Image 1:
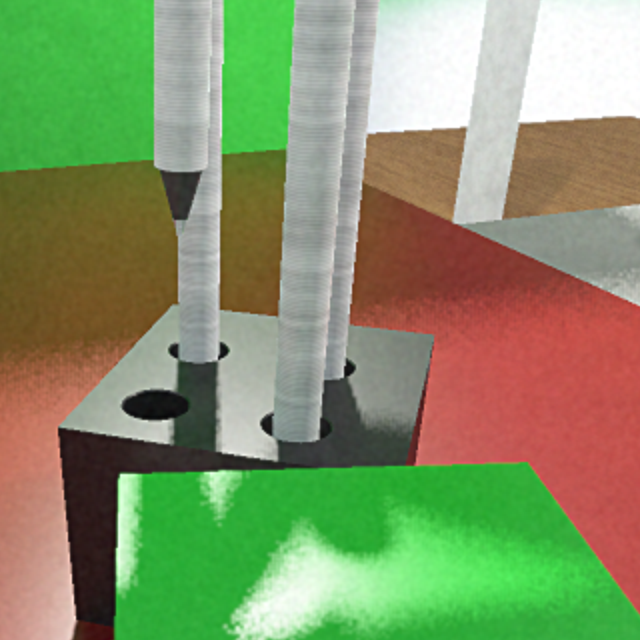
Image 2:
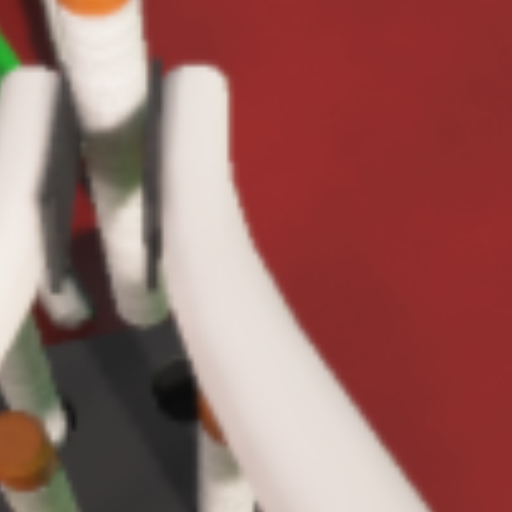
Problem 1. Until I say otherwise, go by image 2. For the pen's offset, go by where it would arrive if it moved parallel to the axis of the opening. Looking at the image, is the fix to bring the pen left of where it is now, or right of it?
The fix is to bring it right.

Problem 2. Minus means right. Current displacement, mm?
5.2 mm

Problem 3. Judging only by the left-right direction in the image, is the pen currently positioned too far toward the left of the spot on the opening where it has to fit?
Yes
